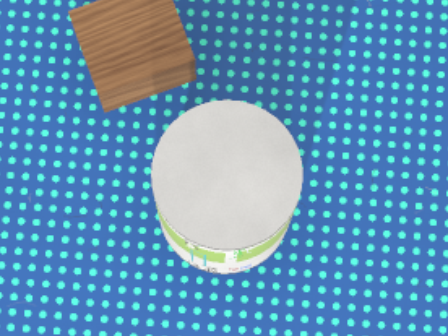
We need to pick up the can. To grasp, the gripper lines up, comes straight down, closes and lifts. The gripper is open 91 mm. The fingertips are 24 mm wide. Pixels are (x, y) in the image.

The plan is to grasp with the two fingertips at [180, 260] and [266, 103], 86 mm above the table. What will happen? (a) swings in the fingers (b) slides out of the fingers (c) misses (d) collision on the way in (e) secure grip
e
